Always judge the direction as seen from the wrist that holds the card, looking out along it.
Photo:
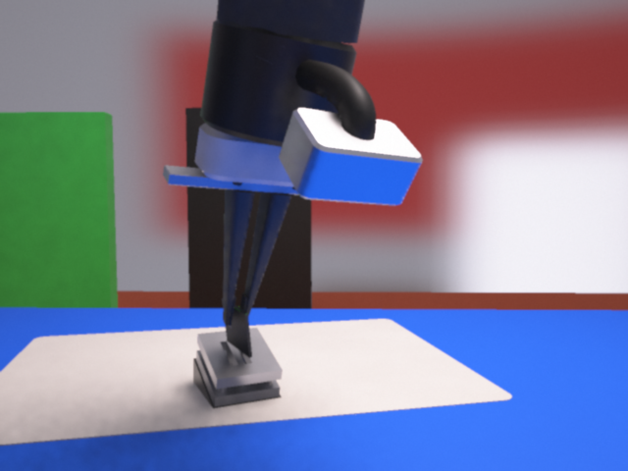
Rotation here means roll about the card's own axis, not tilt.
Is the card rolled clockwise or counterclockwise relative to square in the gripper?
Counterclockwise
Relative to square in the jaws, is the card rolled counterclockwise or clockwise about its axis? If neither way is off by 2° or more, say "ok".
Counterclockwise
